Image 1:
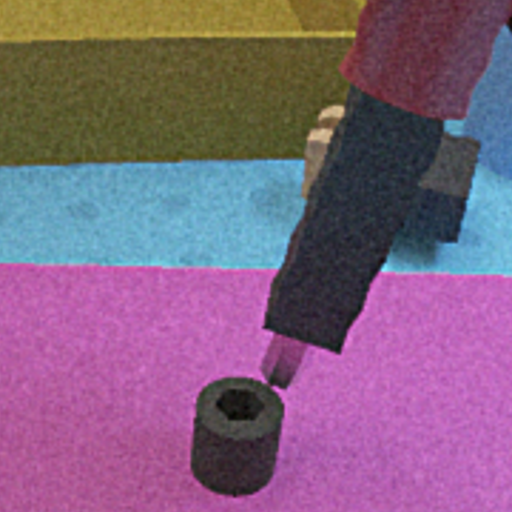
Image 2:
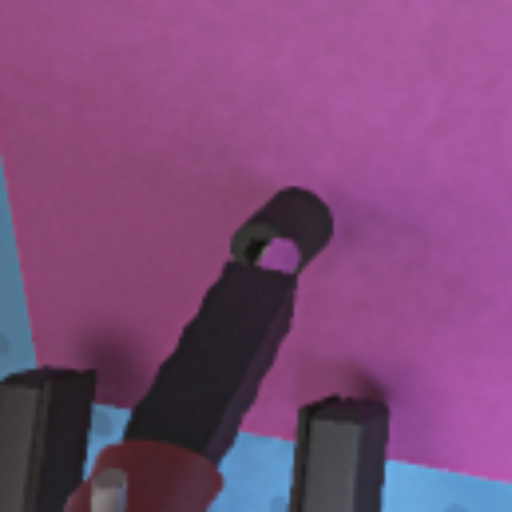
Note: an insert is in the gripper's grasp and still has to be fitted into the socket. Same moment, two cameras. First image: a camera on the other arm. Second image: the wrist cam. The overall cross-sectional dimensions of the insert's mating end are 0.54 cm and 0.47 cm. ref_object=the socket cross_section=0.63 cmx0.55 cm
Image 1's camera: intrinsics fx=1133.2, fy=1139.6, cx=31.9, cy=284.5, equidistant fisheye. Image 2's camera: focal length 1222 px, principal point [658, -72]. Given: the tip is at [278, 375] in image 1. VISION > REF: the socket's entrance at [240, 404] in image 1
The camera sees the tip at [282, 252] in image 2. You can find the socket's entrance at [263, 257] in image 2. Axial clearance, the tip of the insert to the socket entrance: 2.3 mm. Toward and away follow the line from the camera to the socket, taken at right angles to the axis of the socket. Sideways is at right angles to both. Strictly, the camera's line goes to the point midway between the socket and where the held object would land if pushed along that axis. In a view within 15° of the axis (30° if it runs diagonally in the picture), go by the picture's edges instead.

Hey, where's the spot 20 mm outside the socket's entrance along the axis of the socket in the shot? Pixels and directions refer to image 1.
[256, 275]
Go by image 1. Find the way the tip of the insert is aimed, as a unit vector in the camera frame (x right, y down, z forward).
[-0.18, 0.74, 0.65]
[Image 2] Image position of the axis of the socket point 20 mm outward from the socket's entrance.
[180, 339]
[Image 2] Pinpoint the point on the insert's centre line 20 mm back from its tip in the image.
[231, 343]
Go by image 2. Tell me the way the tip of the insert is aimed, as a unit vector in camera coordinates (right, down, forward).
[0.03, -0.33, 0.94]
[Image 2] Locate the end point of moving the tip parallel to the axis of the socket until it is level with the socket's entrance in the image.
[290, 244]
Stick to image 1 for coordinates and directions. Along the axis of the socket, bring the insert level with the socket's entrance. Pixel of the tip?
[276, 389]
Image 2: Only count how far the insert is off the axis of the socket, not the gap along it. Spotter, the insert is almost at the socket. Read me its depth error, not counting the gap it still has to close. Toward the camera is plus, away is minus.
+5.4 mm
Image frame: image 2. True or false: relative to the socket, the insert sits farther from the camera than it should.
False
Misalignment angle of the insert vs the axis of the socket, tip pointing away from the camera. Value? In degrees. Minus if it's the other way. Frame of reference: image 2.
+7
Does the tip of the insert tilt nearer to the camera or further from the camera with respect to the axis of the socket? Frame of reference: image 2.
Further
